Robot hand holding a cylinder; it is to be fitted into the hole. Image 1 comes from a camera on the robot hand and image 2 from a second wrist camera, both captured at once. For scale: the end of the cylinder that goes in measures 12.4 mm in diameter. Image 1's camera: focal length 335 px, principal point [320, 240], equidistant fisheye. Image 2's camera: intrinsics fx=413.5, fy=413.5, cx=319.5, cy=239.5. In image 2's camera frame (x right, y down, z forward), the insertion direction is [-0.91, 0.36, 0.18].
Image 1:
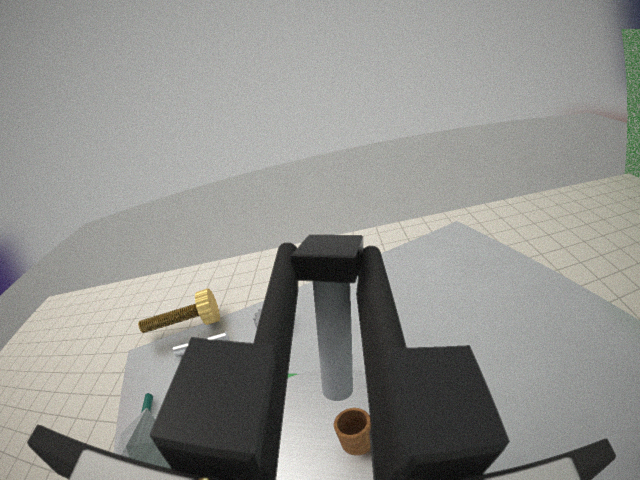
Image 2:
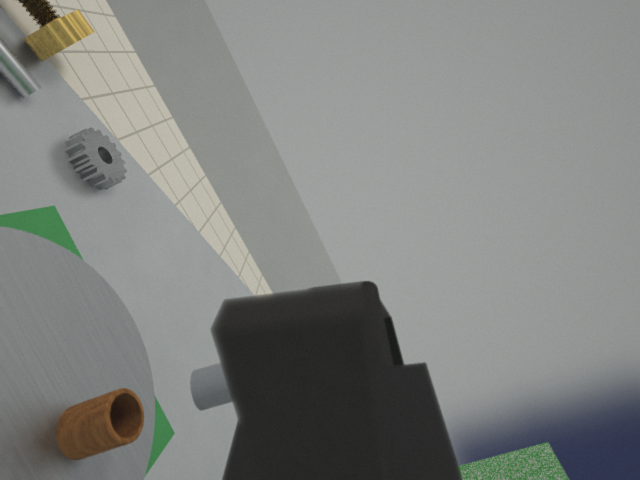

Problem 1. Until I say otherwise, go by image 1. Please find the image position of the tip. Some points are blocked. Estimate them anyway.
[337, 390]
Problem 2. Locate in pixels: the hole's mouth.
[351, 422]
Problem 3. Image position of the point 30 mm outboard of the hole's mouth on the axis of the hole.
[339, 385]
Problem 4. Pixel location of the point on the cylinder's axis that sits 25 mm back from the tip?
[334, 342]
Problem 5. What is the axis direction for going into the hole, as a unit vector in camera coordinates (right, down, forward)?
[0.23, 0.87, 0.44]
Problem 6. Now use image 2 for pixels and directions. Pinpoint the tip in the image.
[198, 389]
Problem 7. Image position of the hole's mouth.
[126, 415]
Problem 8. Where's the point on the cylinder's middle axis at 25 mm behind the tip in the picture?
[275, 368]
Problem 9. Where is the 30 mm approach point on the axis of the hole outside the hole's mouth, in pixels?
[204, 388]
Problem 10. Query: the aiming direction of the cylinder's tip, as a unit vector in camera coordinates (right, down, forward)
[-0.96, 0.28, 0.00]
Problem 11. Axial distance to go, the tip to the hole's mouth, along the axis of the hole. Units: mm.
29 mm
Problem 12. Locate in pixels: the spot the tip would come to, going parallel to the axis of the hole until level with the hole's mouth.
[122, 416]
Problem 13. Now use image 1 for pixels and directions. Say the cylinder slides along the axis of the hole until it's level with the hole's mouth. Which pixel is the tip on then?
[349, 425]
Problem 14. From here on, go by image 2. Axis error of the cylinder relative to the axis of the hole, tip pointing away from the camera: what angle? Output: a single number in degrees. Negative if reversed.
-12
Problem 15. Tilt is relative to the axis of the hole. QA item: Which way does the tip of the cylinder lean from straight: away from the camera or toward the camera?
The tip leans 12° toward the camera.
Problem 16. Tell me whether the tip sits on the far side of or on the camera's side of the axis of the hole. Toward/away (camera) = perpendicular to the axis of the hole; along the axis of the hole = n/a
camera's side
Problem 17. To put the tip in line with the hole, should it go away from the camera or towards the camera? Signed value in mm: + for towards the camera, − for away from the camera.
-2
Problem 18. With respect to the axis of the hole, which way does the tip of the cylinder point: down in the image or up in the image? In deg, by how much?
3 deg up
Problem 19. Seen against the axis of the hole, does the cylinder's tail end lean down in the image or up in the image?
down
